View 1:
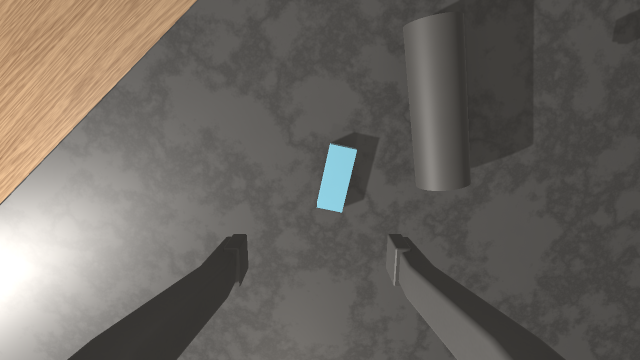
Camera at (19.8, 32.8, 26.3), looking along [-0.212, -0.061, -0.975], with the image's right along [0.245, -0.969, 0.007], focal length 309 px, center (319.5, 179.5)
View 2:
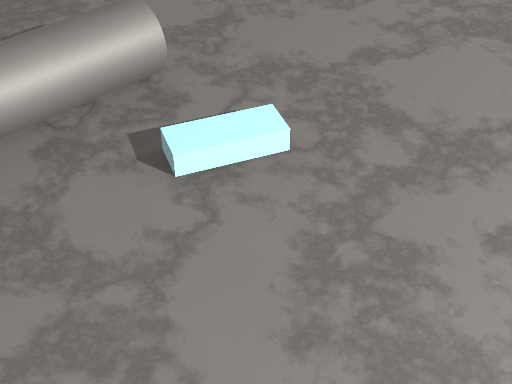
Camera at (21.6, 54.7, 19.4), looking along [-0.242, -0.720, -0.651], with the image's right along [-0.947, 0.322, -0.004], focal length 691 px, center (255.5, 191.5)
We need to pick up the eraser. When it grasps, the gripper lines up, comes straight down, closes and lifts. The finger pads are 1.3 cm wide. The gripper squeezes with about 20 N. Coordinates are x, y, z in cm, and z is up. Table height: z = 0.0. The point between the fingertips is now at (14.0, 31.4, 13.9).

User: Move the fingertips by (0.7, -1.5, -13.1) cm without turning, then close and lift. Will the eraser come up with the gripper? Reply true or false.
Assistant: true

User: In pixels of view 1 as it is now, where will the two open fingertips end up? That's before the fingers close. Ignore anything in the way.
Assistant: (300, 178) and (371, 178)

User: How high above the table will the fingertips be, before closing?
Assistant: 0.8 cm
